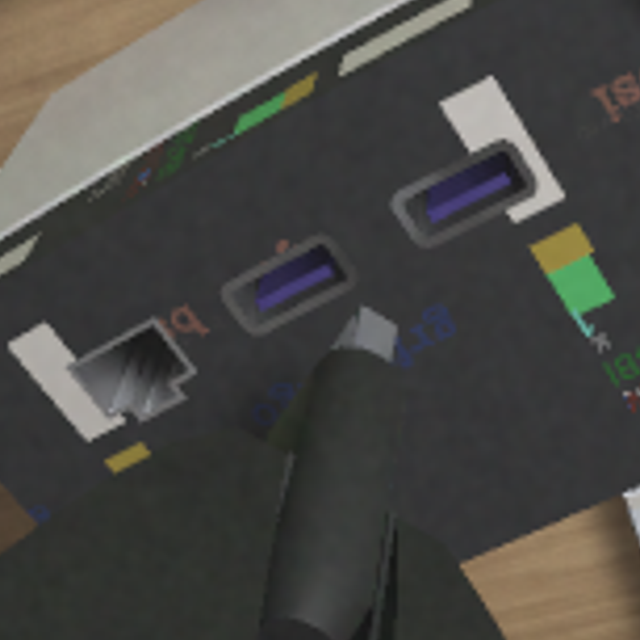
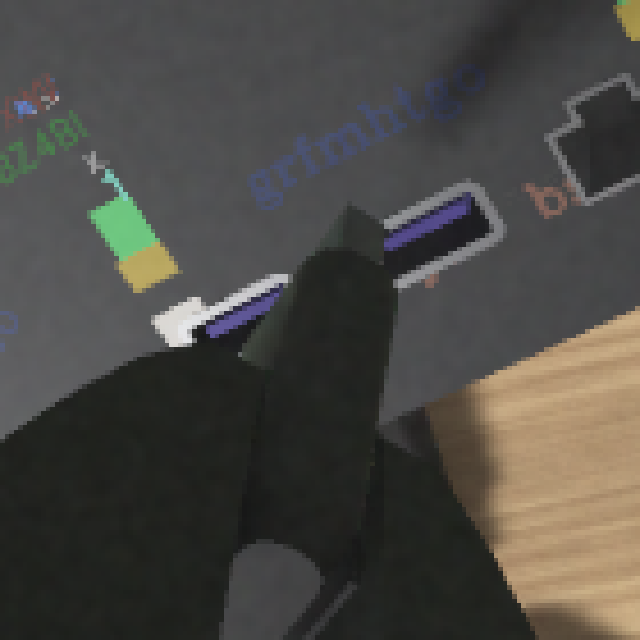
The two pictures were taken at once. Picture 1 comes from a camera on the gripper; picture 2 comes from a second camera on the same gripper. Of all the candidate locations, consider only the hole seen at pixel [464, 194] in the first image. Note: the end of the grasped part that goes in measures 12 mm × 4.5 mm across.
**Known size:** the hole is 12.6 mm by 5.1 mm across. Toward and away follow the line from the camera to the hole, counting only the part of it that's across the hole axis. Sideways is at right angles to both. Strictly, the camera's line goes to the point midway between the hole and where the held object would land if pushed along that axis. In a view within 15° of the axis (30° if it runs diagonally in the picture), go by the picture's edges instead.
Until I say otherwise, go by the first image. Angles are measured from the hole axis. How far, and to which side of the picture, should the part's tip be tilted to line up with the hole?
2° to the left

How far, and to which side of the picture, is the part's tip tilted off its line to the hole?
2° to the right

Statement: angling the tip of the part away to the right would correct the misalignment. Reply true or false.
false

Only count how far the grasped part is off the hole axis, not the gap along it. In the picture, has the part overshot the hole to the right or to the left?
It has overshot to the left.

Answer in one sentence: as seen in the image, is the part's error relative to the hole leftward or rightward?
Its error is leftward.

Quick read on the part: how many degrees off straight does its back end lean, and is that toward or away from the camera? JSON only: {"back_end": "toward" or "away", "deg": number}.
{"back_end": "toward", "deg": 3}

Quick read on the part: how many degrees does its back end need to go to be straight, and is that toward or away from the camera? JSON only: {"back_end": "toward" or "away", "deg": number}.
{"back_end": "away", "deg": 3}

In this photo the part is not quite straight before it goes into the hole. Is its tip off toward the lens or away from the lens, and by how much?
Away from the lens, 3°

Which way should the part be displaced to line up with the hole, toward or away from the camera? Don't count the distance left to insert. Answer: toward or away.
toward

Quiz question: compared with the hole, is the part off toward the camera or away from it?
Away from it

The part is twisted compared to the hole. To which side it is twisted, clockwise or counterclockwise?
Counterclockwise
